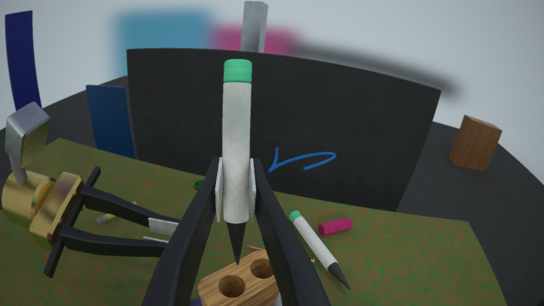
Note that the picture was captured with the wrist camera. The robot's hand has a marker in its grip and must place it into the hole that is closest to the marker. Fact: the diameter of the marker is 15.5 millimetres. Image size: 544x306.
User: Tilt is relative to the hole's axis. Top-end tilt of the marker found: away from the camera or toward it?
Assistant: The top end is tilted 19° away from the camera.

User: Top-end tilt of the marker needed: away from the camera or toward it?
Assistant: The top end needs tilting 19° toward the camera.

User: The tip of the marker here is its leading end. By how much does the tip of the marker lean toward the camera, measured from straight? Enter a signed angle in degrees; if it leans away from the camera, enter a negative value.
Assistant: 19°

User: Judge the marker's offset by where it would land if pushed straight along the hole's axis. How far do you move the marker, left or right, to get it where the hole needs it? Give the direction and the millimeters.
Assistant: 4 mm left

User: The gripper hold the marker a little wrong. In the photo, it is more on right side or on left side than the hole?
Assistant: Right side

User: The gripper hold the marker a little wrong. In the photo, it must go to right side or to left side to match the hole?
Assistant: Left side
